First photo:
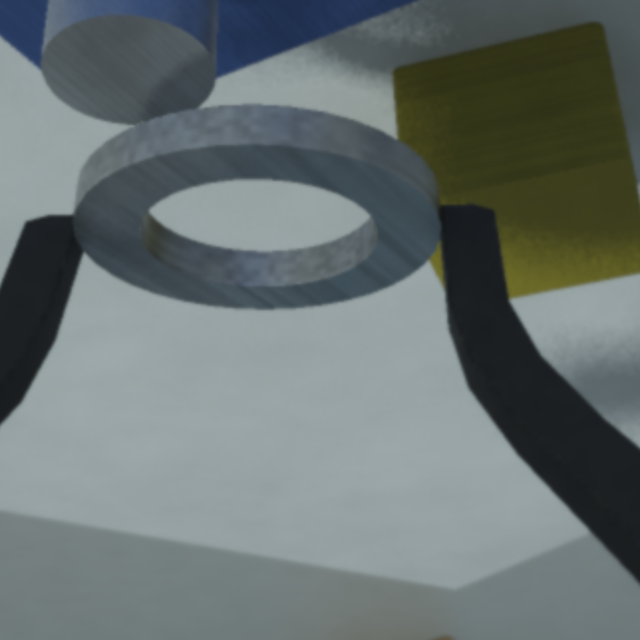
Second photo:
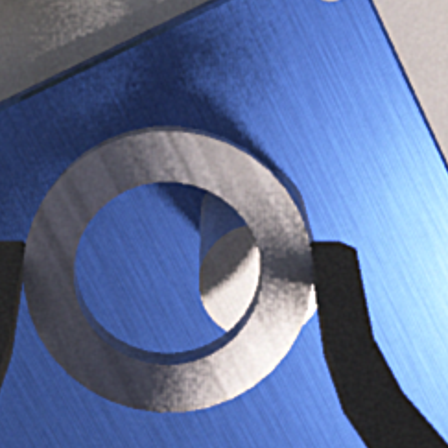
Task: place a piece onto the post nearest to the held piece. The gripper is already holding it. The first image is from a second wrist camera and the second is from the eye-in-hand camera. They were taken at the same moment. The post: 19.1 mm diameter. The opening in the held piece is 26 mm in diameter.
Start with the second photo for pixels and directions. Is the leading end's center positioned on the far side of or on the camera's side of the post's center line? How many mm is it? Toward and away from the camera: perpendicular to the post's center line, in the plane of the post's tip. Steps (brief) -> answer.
The second photo: leading end at (167, 264), post at (260, 282)
The first photo: leading end at (261, 200), post at (129, 73)
Let g be the gap along the axis, d the offset away from the second photo's camera, and s the offset to the right in the second photo
s ≈ -13.7 mm
In the second photo it looks -3.8 mm out along the axis: 0.38 g + 0.92 d + 0.09 s = -3.8
In the first photo it looks 12.8 mm out along the axis: 0.77 g - 0.62 d + 0.15 s = 12.8
Solving: g = 12.8 mm, d = -8.1 mm
Answer: 8.1 mm to the camera's side

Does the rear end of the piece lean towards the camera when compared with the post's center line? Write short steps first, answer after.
Leading end at (167, 264)
10 mm back along its center line: (167, 285)
If it were straight, that would be at (164, 292)
The difference has a component of 6.6 px towards the camera
At about 7.04 px/mm, that's 6.6 / 7.04 = 0.9 mm
Its rear end leans asin(0.9 / 10) = 5° that way, so its leading end points away from the camera
Answer: Yes

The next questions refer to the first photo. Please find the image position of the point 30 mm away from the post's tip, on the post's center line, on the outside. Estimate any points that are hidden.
(113, 308)

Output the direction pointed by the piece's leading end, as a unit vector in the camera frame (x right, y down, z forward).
[-0.04, -0.88, 0.47]

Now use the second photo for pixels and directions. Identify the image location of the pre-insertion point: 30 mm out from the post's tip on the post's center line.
(270, 373)

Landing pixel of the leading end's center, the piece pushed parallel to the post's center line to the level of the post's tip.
(170, 233)

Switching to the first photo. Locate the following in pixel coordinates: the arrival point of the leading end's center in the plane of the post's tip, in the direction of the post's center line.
(260, 109)

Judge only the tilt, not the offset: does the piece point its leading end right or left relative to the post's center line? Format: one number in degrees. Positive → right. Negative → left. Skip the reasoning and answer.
1

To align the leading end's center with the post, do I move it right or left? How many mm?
14.9 mm left

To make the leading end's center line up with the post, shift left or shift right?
Left
